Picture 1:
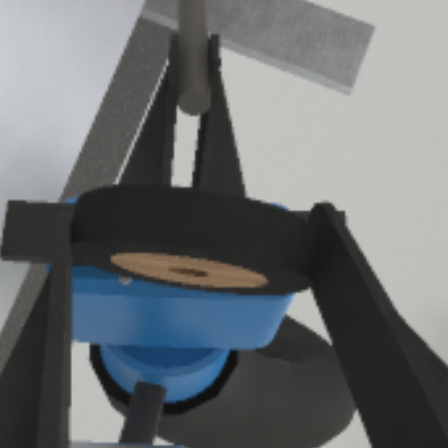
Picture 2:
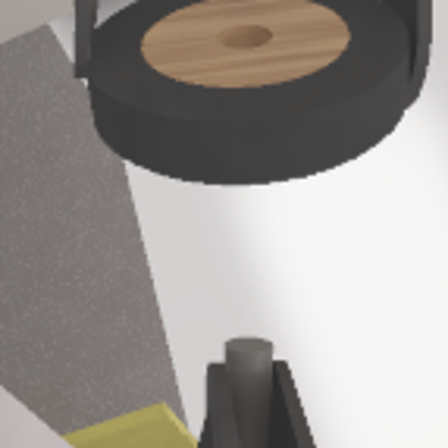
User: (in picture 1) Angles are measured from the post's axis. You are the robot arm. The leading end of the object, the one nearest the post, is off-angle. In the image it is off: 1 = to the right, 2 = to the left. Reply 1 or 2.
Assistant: 1

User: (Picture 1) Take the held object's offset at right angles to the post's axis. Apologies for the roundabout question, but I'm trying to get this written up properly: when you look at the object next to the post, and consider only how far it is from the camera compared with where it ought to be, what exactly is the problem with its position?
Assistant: It's too close to the camera

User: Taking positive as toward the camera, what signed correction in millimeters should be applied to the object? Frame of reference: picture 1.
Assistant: -3.7 mm

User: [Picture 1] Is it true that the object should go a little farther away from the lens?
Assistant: Yes

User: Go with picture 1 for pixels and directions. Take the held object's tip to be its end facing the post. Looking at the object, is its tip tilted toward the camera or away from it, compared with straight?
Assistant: toward

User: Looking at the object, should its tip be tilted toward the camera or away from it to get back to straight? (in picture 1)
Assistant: away
